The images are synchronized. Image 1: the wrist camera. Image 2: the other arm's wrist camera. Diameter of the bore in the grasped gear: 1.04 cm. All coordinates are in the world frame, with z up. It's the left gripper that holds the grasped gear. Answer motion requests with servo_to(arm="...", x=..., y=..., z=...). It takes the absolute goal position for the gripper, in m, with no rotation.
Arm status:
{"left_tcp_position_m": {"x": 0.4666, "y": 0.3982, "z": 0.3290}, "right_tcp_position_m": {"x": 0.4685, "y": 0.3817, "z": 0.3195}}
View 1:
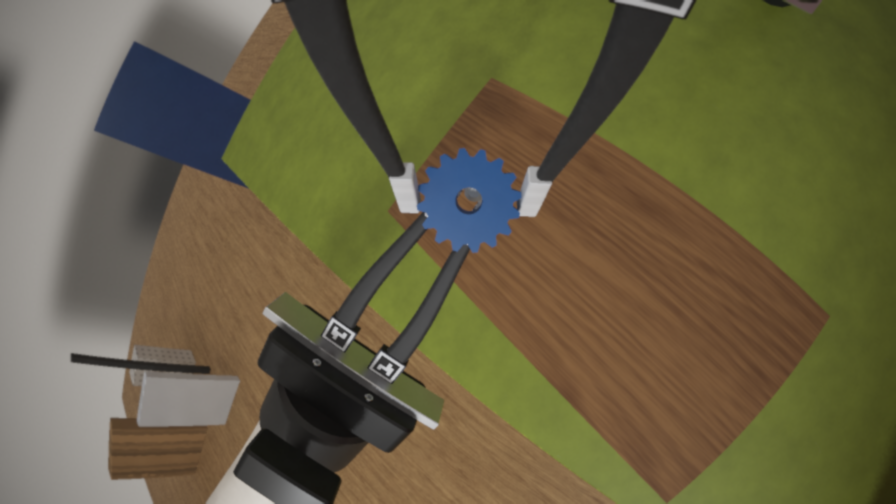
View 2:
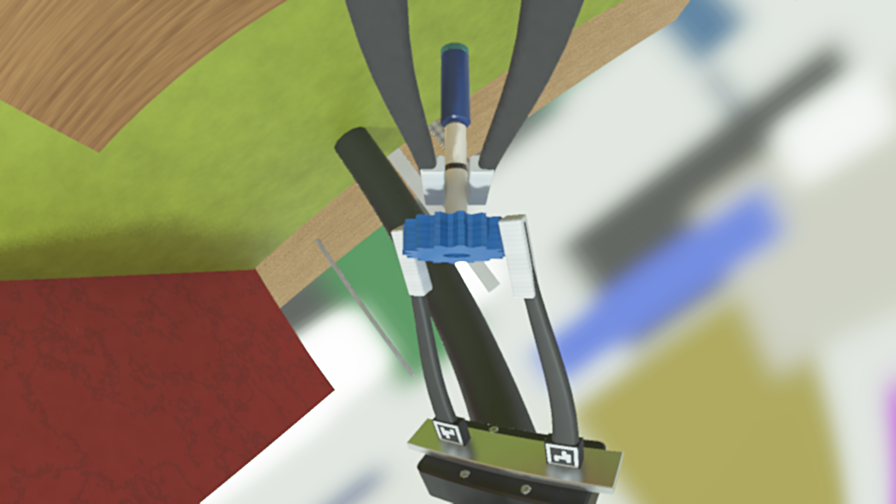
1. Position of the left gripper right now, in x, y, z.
{"x": 0.4666, "y": 0.3982, "z": 0.3290}
